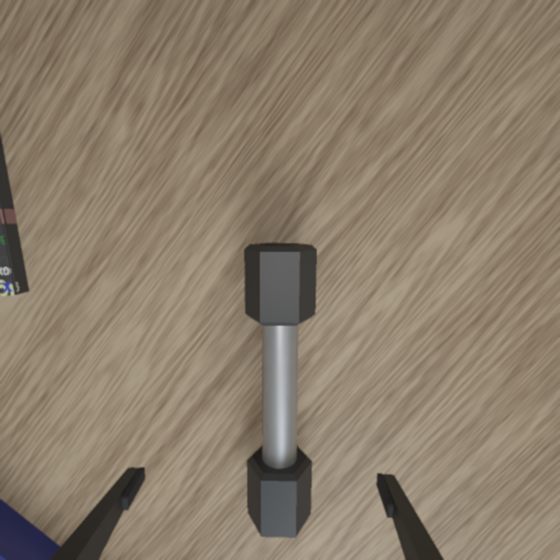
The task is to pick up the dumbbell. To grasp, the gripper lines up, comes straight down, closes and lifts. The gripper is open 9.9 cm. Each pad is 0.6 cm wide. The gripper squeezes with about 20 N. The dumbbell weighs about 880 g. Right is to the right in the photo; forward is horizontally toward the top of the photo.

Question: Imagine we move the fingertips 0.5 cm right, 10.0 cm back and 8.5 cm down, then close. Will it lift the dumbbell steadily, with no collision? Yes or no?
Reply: No
